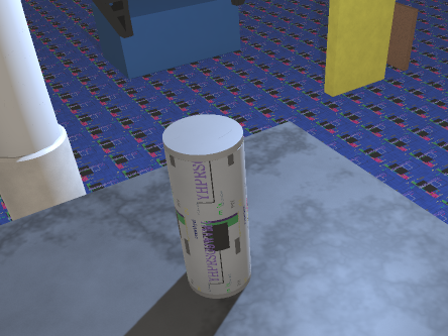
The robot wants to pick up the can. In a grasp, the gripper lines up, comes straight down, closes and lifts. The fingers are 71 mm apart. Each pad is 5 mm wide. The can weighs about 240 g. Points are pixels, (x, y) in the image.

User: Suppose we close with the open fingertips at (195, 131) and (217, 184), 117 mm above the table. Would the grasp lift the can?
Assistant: Yes
